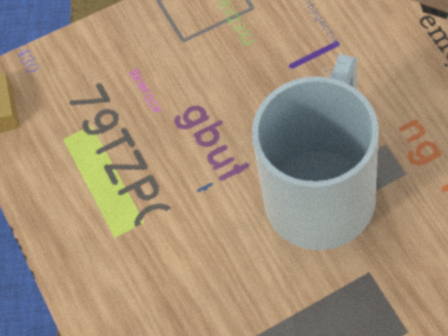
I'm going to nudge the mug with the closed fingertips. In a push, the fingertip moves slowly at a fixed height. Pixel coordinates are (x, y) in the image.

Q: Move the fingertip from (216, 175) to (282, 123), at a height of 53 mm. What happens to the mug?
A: It slides, and turns clockwise by about 35° (seen from above).
